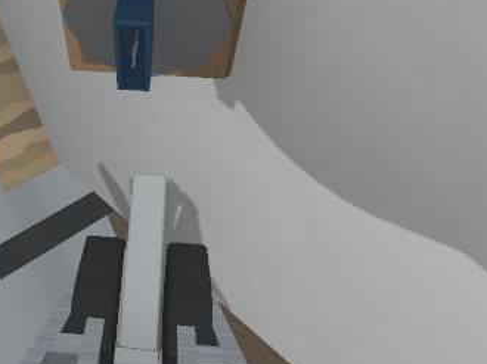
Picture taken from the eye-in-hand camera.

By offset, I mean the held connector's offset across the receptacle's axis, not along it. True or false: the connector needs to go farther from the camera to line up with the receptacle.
False
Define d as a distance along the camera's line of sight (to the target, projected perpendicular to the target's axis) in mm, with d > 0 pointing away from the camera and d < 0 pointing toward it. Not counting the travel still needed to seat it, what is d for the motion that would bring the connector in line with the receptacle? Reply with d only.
-5
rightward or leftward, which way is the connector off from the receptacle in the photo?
rightward
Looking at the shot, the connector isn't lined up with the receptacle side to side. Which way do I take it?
Left
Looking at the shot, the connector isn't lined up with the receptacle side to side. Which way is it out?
Right
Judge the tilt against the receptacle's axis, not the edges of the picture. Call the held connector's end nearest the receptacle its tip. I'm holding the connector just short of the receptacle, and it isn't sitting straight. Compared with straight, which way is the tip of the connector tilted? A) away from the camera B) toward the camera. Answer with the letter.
B
